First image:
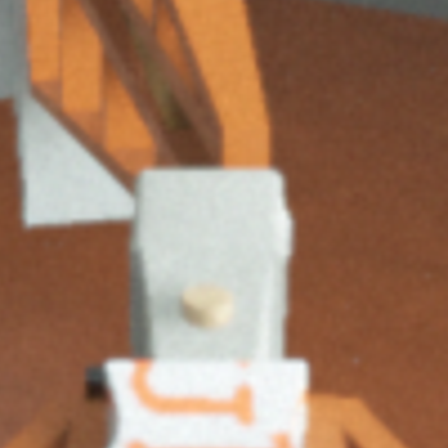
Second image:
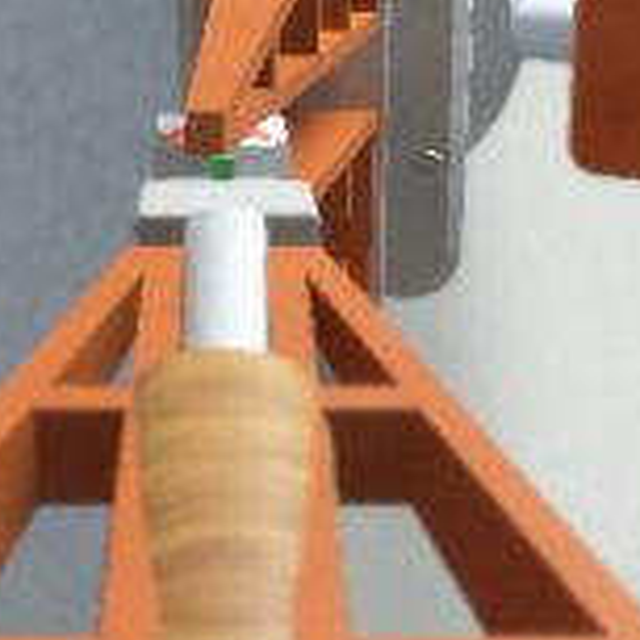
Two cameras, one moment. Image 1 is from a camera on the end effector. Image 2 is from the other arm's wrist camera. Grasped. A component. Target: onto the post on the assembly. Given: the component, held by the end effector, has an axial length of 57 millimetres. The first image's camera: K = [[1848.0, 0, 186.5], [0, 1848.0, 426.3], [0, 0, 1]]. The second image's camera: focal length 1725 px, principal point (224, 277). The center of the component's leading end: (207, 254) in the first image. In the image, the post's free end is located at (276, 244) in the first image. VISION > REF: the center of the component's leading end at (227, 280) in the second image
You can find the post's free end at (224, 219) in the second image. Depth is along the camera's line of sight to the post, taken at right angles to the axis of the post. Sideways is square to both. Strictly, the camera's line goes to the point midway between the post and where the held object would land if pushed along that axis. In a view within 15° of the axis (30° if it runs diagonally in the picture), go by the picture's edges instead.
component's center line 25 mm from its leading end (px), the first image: (206, 410)
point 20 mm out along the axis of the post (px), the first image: (327, 358)
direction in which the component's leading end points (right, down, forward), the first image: [0.01, -0.55, 0.83]
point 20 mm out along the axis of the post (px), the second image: (224, 139)
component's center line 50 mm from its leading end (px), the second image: (220, 174)
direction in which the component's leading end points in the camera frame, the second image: [0.01, 0.25, -0.97]
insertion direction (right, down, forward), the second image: [0.00, 0.41, -0.91]
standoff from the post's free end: 1.2 mm
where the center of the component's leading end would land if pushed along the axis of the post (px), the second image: (227, 286)
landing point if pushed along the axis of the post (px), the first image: (204, 247)
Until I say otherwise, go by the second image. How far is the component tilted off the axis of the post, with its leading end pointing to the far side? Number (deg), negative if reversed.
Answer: -10.2
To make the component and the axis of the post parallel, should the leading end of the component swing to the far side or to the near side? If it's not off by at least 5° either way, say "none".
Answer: far side
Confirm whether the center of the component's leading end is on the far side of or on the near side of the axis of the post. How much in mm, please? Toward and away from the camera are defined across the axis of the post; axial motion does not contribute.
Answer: far side, 6.4 mm
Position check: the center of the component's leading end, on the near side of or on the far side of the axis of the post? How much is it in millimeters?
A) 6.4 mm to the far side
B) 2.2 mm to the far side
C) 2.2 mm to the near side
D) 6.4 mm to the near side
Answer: A
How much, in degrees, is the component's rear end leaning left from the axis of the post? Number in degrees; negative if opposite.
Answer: 0.9
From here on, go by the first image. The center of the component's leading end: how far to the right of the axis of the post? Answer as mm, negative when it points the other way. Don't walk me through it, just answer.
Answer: -5.9
